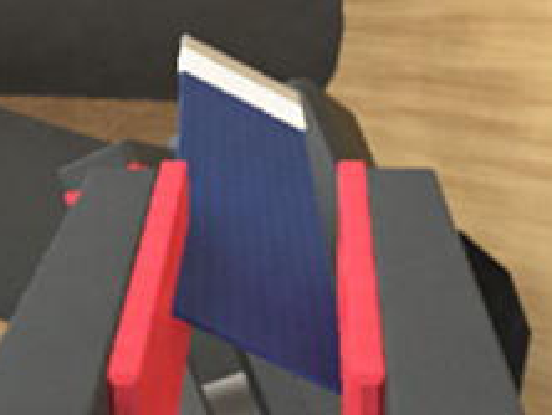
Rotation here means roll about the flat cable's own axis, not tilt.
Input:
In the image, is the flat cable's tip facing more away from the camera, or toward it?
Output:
away

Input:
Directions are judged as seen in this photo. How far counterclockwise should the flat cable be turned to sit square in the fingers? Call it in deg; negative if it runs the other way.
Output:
29.6

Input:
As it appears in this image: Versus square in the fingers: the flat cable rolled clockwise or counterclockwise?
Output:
clockwise
